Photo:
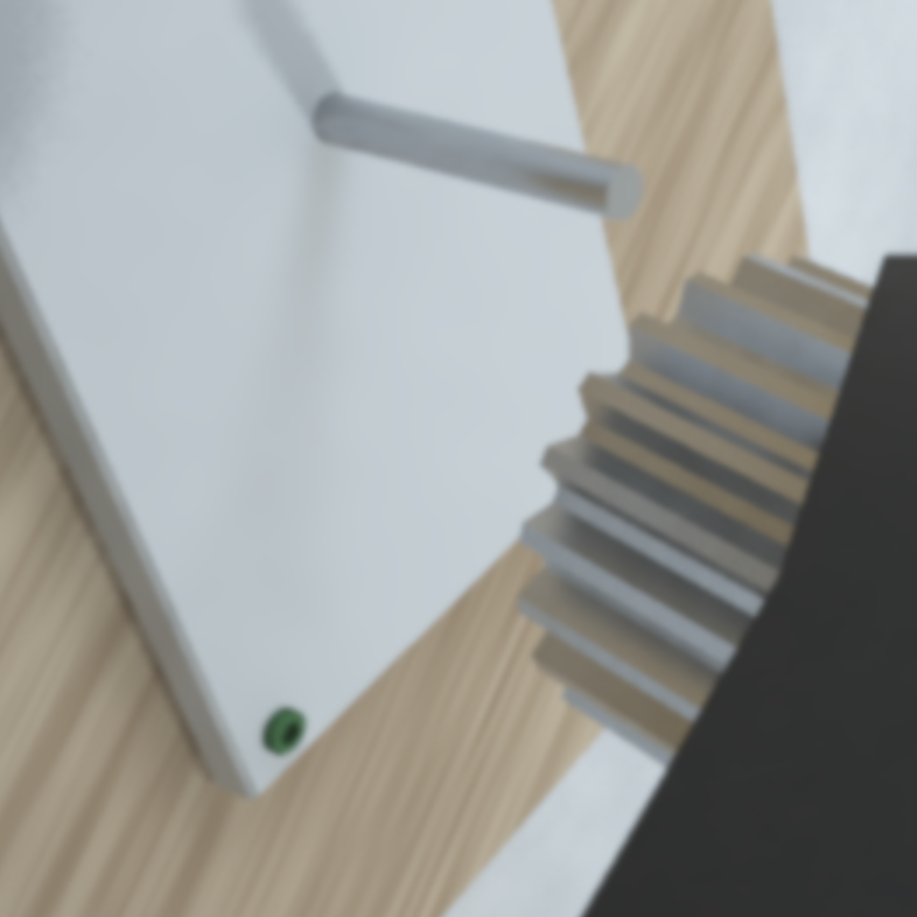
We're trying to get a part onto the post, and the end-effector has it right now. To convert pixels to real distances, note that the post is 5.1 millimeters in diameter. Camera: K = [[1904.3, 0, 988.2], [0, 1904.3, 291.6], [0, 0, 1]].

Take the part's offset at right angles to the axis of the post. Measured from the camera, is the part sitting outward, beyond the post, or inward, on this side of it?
Inward

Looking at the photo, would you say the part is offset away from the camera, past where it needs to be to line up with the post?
No

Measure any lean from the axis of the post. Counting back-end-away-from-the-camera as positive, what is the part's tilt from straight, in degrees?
-8 degrees

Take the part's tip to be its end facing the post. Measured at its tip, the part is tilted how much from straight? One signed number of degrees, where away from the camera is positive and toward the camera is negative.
+8°

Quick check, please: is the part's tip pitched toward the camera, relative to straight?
No

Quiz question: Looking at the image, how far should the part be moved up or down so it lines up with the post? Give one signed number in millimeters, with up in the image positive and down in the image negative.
+20.3 mm

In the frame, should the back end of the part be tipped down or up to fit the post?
up

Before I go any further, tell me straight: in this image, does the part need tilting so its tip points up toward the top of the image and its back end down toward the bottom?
No
